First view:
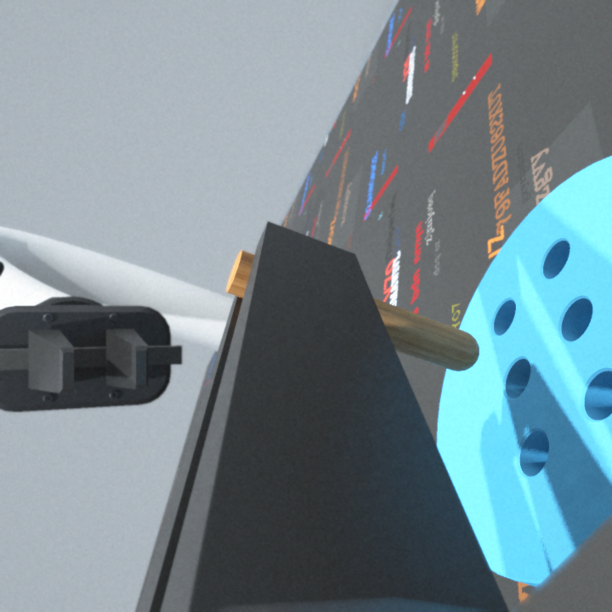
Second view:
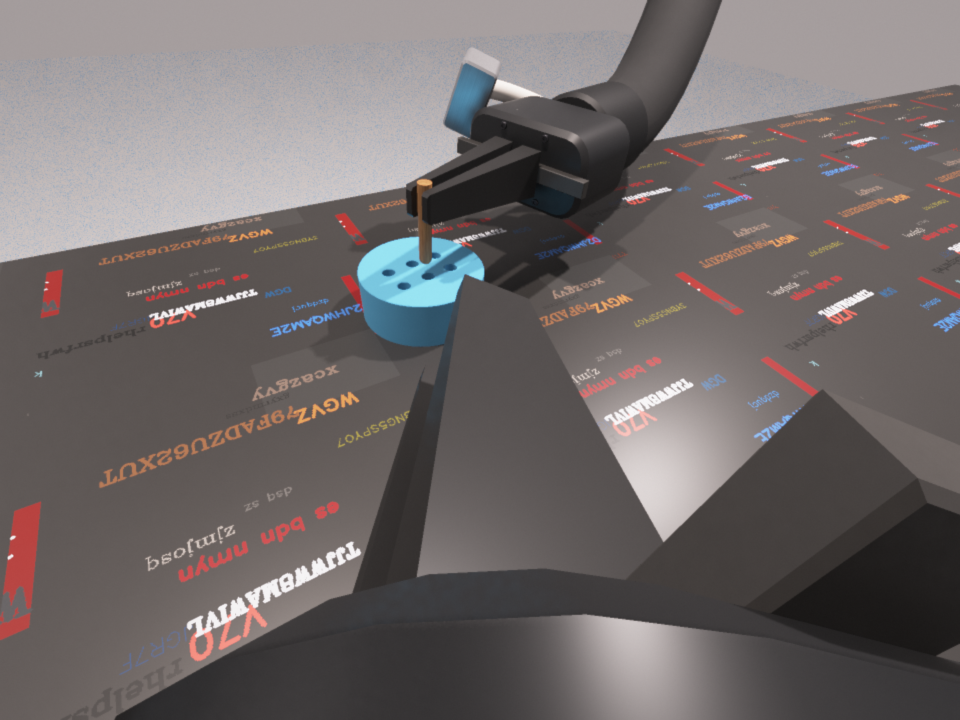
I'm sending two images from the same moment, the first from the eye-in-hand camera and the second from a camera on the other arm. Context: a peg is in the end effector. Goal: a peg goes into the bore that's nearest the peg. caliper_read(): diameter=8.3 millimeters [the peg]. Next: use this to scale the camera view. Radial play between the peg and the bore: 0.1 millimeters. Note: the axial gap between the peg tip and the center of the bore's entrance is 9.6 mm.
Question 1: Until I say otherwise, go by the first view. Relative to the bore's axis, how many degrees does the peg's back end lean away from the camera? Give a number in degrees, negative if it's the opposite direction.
-1

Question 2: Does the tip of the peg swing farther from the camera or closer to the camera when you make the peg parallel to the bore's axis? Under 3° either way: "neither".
neither

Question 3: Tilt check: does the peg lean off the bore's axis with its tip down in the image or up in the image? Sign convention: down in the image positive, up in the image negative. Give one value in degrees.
-1

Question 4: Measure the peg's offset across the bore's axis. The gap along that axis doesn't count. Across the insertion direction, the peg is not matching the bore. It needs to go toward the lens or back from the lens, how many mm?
Toward the lens, 0.6 mm.

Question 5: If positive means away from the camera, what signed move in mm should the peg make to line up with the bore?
-0.6 mm
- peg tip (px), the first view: (475, 356)
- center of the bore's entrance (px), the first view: (516, 377)
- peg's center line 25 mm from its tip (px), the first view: (364, 317)
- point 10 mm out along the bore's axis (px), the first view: (473, 362)
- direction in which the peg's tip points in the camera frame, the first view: [0.92, 0.32, 0.22]
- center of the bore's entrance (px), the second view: (428, 276)
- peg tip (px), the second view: (425, 263)
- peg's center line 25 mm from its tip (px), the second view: (425, 226)
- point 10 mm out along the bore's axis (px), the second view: (427, 262)
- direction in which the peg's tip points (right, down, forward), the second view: [-0.07, 0.73, 0.68]
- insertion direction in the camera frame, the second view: [-0.05, 0.72, 0.69]
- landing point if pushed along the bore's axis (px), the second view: (426, 276)
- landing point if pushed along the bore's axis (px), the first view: (516, 372)
